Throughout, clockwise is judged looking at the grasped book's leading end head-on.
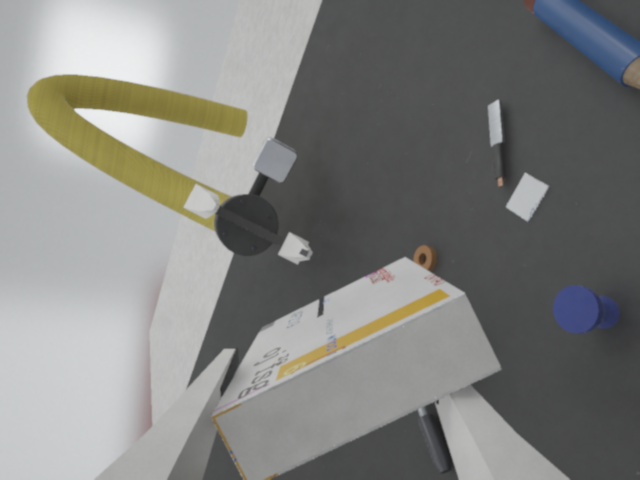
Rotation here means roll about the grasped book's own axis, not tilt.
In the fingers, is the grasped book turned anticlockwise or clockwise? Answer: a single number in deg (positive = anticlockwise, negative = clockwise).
-26
